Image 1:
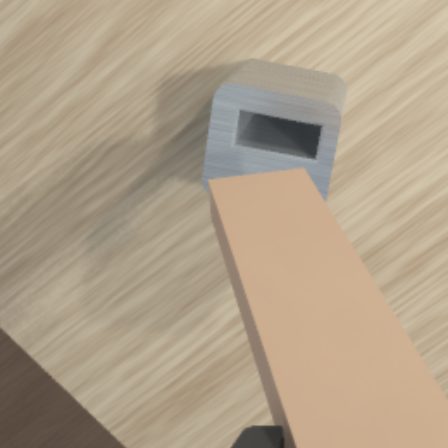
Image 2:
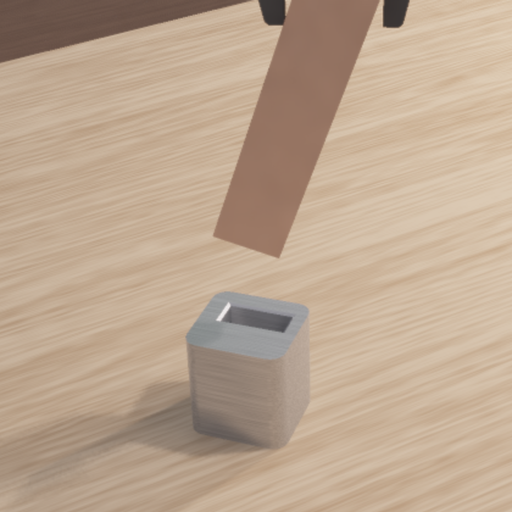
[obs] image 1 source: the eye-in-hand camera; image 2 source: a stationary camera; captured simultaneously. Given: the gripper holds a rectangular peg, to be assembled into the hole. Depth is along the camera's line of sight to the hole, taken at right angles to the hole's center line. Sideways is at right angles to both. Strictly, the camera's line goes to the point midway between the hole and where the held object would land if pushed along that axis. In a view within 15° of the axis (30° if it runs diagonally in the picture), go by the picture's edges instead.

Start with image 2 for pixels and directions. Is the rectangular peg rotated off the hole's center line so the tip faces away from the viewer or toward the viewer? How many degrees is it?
away, 10°
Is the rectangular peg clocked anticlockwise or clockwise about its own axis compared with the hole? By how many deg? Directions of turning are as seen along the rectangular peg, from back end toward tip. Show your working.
Across its tip, its midline runs from (215, 227) to (281, 249)
Matched to the hole, that would run from (217, 223) to (279, 253)
So it's rolled about 11° anticlockwise
So: anticlockwise, 11°
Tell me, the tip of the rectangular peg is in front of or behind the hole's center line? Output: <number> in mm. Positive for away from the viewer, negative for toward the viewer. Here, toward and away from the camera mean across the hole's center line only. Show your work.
Image 2: tip at (248, 238), hole at (256, 317)
Image 1: tip at (257, 192), hole at (277, 136)
Let g be the gap along the axis, d the offset away from image 2's camera, and s the offset to the right in image 2
s ≈ -1.7 mm
In image 2 it looks 31.0 mm out along the axis: 0.82 g + 0.57 d = 31.0
In image 1 it looks 17.0 mm out along the axis: 0.3 g - 0.77 d - 0.57 s = 17.0
Solving: g = 41.1 mm, d = -4.8 mm
So: -4.8
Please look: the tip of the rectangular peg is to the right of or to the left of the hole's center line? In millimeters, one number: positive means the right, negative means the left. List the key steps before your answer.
Tip at (248, 238), hole at (256, 317)
Gap along the axis ≈ 41.1 mm
Pushed straight in, it lands at (252, 324)
Its miss has a component of 4.1 px to the left
Scale that way ≈ 2.42 px/mm
Offset = 4.1 / 2.42 = 1.7 mm
So: -1.7
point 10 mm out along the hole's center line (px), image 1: (273, 144)
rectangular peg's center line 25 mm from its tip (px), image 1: (276, 232)
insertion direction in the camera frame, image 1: [0.00, -0.29, 0.96]
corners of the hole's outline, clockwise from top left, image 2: (230, 303), (292, 315), (282, 331), (219, 319)
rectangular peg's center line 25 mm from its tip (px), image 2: (266, 189)
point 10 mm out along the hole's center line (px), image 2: (255, 297)
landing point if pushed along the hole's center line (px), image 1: (276, 150)
